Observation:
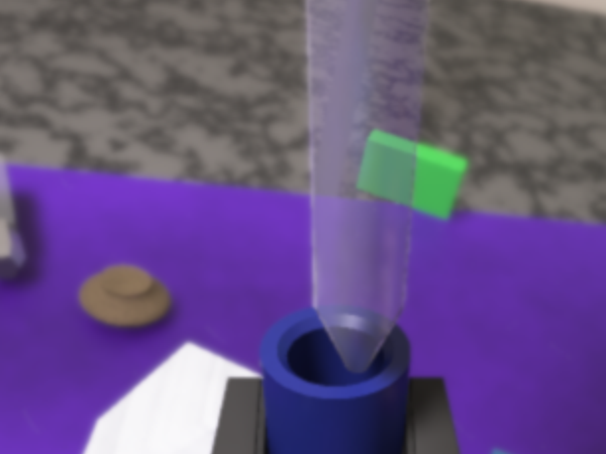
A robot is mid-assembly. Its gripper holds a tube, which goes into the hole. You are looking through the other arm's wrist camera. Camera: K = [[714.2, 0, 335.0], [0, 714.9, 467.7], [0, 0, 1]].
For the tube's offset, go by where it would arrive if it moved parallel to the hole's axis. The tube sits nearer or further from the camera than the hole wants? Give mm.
Nearer, 4.1 mm.
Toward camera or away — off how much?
4.1 mm toward the camera.
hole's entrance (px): x=335, y=348
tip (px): x=357, y=366
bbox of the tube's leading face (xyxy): [346, 359, 367, 372]
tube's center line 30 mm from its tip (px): x=363, y=139
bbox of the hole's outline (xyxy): [286, 319, 384, 379]
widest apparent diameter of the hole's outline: 98 px
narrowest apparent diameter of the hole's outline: 61 px
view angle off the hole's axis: 52.4°
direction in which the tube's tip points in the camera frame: [0.00, 0.68, 0.73]
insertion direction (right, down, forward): [0.00, 0.68, 0.73]
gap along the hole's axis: 0.2 mm
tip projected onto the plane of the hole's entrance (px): x=357, y=367
